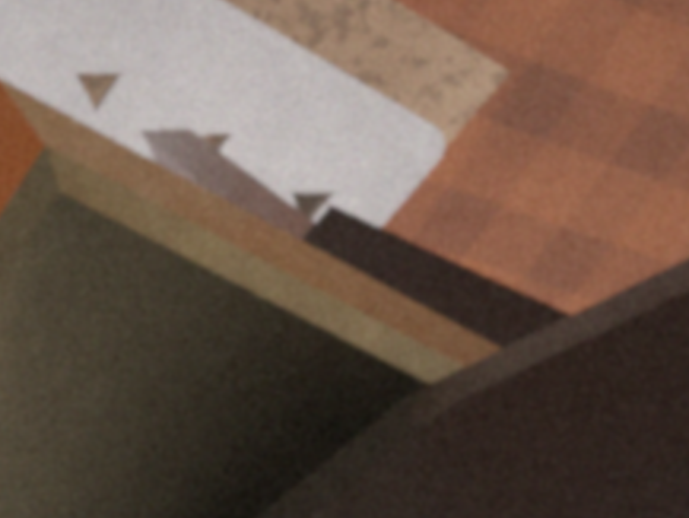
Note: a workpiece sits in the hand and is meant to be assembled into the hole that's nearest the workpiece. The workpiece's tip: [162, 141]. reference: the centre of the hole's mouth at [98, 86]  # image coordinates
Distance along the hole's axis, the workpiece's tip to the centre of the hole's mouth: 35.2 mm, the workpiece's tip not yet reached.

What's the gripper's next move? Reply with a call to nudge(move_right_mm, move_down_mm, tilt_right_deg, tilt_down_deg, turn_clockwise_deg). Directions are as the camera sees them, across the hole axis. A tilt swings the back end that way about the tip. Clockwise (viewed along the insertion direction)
nudge(0.2, -0.1, 0, 0, 0)
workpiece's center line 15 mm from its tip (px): [202, 176]
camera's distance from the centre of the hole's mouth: 16.1 cm
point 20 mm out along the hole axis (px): [131, 114]
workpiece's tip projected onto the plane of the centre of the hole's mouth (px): [97, 86]
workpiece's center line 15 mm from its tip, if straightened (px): [202, 176]
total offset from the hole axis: 0 mm
